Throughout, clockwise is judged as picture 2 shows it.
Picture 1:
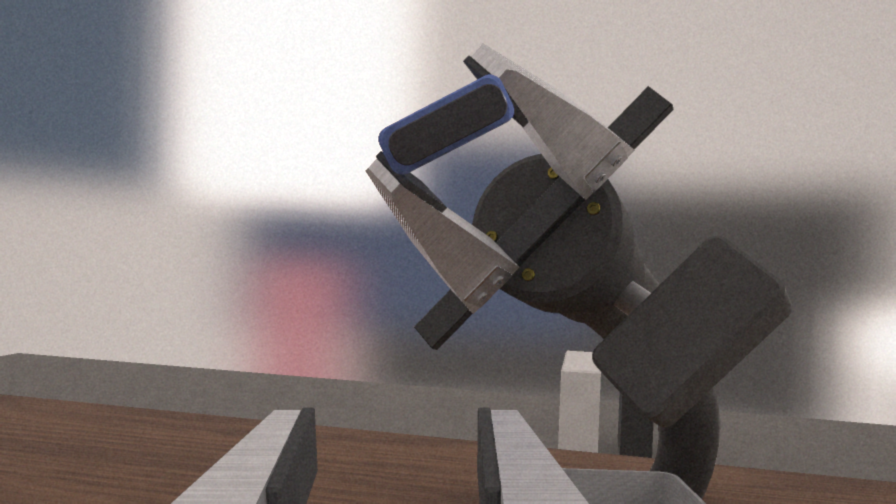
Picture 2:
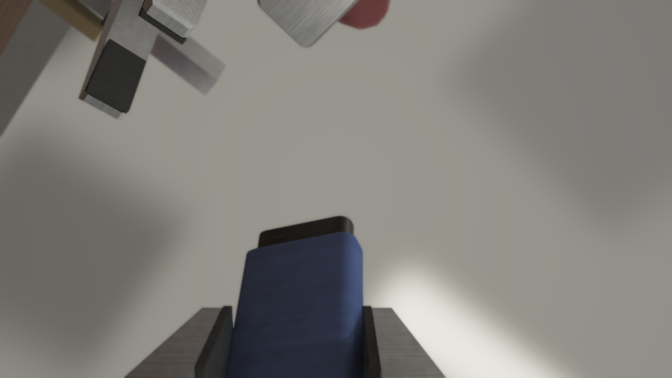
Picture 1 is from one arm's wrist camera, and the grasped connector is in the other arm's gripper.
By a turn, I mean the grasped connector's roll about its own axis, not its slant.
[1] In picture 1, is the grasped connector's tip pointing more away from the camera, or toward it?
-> toward
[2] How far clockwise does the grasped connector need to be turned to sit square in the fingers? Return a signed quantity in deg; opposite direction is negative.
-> 19.7
